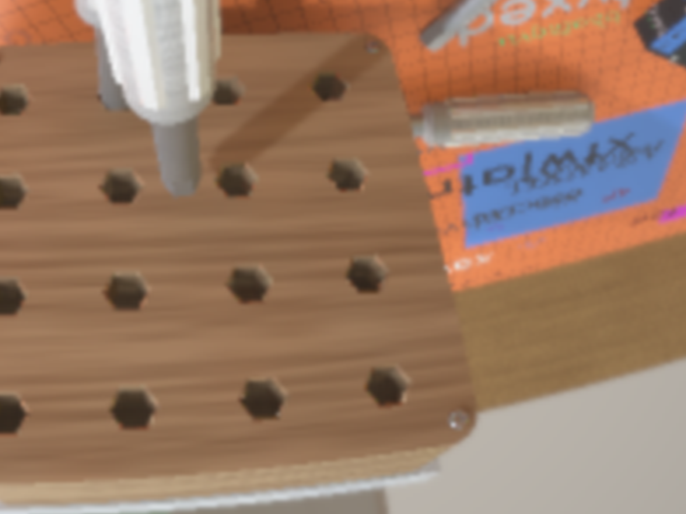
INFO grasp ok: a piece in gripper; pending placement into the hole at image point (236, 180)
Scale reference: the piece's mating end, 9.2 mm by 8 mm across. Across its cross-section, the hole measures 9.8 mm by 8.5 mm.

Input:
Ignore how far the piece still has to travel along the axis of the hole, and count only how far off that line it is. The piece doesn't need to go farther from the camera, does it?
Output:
Yes, it does.

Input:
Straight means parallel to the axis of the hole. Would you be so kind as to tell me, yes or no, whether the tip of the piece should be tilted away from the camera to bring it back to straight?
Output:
No

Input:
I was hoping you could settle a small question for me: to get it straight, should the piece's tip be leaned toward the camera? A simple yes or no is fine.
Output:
Yes

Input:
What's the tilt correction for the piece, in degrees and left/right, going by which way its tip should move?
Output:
3° left

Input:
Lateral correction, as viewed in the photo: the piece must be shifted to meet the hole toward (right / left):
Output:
Right

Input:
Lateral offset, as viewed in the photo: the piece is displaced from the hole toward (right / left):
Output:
Left

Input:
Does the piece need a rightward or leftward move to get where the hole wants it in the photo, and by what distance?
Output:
Rightward, 12.9 mm
